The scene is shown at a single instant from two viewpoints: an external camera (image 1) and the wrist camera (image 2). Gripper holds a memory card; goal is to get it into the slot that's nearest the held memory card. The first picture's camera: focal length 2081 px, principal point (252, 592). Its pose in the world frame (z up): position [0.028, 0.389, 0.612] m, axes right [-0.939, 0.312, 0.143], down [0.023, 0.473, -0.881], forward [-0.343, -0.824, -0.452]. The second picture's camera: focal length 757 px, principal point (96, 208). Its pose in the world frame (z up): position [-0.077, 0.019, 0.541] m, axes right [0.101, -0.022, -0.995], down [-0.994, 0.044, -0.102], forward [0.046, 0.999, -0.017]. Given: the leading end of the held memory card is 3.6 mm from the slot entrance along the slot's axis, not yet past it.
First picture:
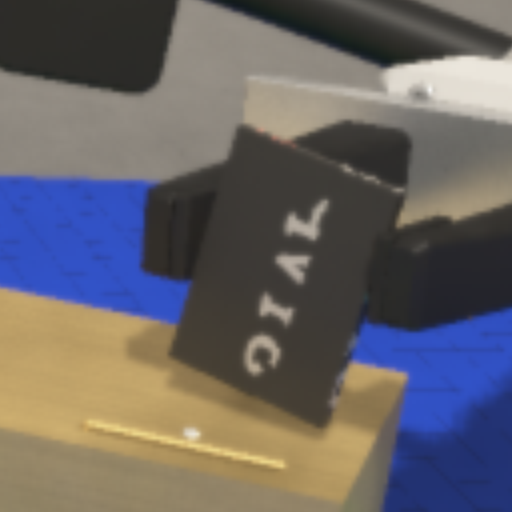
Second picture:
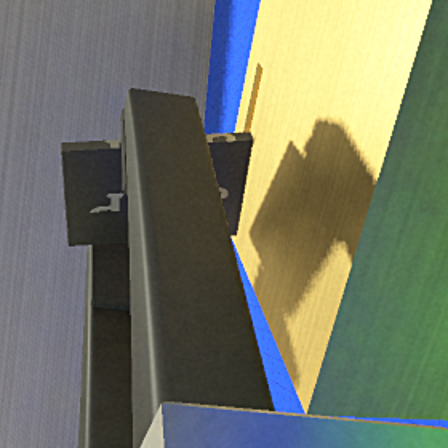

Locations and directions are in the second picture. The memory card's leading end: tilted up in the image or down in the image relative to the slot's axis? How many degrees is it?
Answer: 7° up
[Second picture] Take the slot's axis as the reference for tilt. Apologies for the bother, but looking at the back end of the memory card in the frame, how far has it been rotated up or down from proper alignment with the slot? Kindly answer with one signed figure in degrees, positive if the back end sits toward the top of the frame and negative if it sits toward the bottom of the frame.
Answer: -7°
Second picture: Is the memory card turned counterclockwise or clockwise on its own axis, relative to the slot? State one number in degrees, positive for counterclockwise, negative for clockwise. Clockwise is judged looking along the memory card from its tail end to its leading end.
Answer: -18
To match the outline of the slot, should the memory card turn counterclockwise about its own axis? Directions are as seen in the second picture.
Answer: yes
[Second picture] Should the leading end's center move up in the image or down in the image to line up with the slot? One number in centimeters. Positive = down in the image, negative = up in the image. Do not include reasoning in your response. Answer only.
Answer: -1.1
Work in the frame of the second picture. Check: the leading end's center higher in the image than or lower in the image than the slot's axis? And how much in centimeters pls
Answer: 1.1 cm lower
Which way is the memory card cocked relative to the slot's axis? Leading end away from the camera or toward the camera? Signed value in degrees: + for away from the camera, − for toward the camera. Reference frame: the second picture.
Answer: -3
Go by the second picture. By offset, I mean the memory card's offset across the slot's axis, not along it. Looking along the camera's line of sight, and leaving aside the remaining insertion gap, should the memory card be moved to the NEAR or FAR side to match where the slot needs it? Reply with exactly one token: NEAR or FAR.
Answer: FAR
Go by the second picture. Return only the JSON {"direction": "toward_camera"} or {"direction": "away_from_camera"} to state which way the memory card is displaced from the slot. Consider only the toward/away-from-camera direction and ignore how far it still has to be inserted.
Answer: {"direction": "toward_camera"}
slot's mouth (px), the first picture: (182, 446)
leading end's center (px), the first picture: (246, 391)
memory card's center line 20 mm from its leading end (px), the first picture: (292, 247)
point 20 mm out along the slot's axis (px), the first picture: (206, 290)
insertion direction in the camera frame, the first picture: [-0.16, 0.91, 0.37]
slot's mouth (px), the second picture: (247, 129)
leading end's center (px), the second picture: (244, 186)
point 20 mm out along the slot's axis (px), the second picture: (145, 122)
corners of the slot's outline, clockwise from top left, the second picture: (257, 64), (261, 70), (236, 190), (233, 183)
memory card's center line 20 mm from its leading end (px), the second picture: (132, 193)
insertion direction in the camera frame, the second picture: [0.99, 0.06, 0.09]
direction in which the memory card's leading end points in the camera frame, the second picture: [1.00, -0.06, 0.03]
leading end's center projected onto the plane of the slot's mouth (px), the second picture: (263, 188)
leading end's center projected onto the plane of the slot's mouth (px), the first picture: (242, 418)
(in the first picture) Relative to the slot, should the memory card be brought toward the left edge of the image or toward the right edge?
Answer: It should be brought toward the left edge.
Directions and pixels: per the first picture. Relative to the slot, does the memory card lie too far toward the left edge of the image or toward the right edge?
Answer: It lies too far toward the right edge.
